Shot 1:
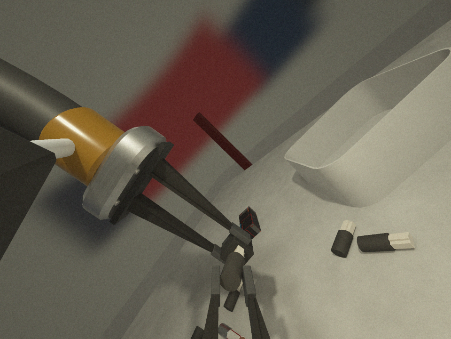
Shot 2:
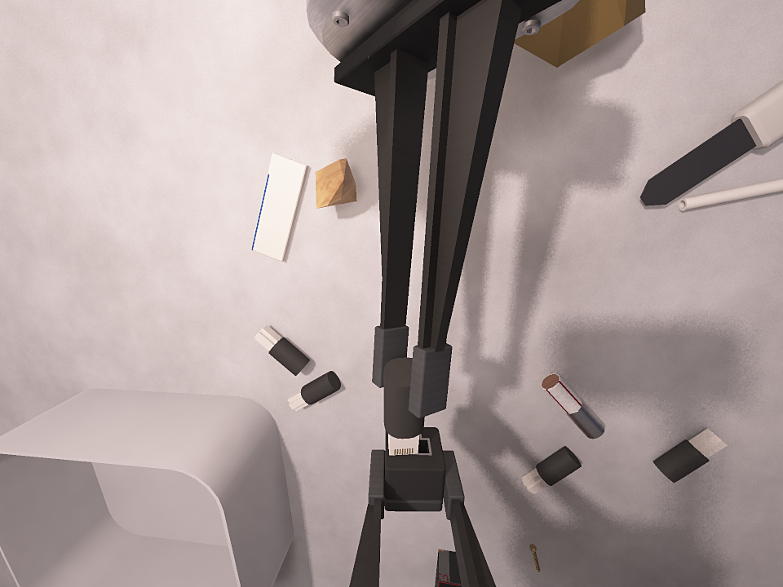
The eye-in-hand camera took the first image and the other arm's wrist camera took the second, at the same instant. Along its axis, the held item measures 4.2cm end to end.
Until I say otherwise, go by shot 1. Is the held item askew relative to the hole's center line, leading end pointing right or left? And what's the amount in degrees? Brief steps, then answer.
Leading end at (237, 251)
30 mm back along its center line: (232, 270)
If it were straight, that would be at (238, 275)
The difference has a component of 5.6 px left
At about 1.31 px/mm, that's 5.6 / 1.31 = 4.3 mm
Its tail end leans asin(4.3 / 30) = 8° that way, so its leading end points right
=> right, 8°
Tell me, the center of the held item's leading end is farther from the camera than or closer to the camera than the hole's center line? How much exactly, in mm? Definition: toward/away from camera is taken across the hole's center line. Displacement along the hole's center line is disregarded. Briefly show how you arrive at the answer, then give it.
Shot 1: leading end at (237, 251), hole at (236, 255)
Shot 2: leading end at (402, 447), hole at (413, 446)
Let g be the gap along the axis, d the offset away from shot 1's camera, and s the offset to the right in shot 1
s ≈ 1.2 mm
In shot 1 it looks -3.4 mm out along the axis: 0.57 g + 0.82 d = -3.4
In shot 2 it looks -4.5 mm across the axis (right is positive): 0.73 d - 0.68 s = -4.5
Solving: g = 1.3 mm, d = -5.0 mm
=> closer, 5.0 mm
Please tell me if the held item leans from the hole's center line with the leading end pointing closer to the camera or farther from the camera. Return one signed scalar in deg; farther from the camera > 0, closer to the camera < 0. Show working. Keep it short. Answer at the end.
If it were straight, the held item would be seen about 34° from end-on
It's seen about 28° from end-on
Its tail end leans 34 - 28 = 6° closer to the camera, so its leading end points farther from the camera
=> 6
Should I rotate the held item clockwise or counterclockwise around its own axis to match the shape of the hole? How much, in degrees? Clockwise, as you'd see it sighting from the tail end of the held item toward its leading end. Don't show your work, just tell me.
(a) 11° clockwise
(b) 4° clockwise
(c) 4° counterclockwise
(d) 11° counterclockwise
b
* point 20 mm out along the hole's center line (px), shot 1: (236, 271)
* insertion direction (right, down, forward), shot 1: [0.06, -0.17, 0.98]
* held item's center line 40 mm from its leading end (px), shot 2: (405, 375)
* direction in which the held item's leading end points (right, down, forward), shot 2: [-0.01, 0.87, 0.50]
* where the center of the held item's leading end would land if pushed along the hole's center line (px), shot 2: (402, 450)
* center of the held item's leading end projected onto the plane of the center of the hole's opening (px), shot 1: (237, 251)
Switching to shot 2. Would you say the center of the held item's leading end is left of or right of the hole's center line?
left
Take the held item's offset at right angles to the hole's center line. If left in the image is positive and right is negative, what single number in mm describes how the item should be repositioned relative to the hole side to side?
-4.5 mm
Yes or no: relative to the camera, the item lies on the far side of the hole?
No
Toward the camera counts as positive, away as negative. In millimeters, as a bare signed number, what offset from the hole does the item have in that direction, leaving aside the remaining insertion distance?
2.5
